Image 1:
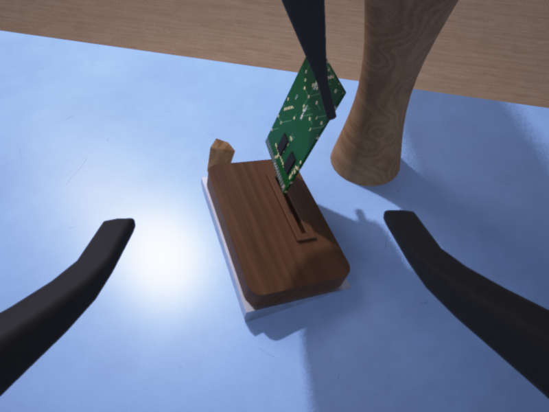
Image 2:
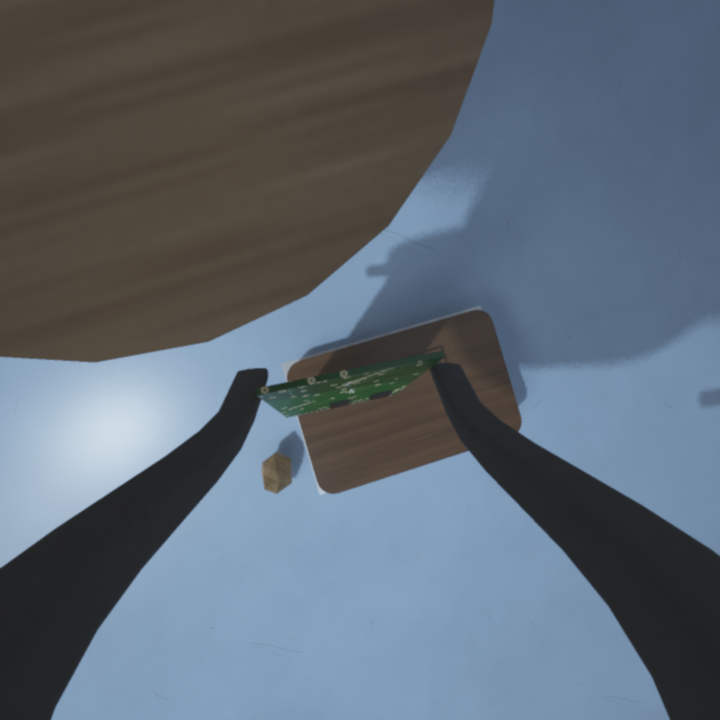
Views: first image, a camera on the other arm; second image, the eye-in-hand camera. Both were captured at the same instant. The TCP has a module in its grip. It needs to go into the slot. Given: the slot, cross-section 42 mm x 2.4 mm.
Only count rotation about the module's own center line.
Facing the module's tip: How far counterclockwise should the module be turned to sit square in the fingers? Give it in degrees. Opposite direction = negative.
+11
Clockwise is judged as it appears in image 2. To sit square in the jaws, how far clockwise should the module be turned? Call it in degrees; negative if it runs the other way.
+11
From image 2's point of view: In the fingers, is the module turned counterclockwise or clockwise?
Counterclockwise
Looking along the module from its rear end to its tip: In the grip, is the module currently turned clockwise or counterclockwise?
Counterclockwise
